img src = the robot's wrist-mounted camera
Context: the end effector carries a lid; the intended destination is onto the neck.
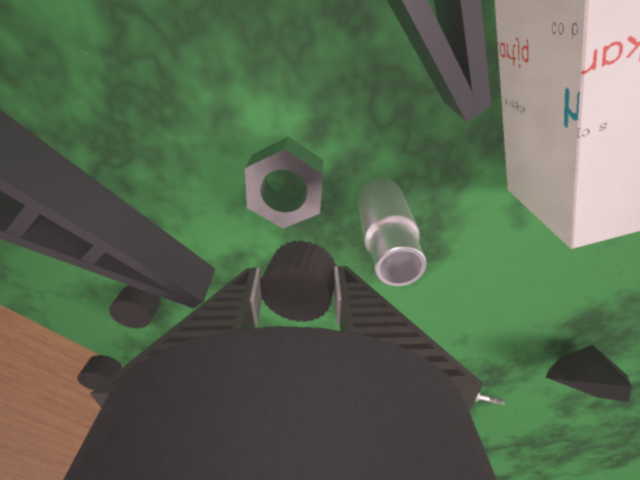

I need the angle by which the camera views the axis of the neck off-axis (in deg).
41°
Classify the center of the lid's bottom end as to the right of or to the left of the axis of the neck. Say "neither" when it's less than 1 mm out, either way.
Left
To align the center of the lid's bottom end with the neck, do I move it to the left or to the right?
Right
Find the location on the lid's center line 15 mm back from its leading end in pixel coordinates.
(295,292)
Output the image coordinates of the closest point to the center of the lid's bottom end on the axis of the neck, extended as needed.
(402,272)
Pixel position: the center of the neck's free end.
(400,267)
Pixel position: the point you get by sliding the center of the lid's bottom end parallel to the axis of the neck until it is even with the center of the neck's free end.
(304,264)
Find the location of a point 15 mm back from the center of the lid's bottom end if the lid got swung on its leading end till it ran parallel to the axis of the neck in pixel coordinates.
(302,293)
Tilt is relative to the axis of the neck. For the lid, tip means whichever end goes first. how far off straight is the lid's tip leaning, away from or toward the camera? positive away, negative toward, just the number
+2°
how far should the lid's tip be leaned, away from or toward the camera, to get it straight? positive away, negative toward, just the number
-2°
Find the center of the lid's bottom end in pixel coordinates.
(304,268)
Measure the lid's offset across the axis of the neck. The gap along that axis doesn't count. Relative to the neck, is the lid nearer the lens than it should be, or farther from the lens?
Nearer
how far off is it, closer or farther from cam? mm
closer, 7.5 mm
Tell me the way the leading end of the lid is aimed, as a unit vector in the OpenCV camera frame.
[0.19, -0.55, 0.82]
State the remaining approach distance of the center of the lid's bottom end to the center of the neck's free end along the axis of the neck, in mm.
2.7 mm
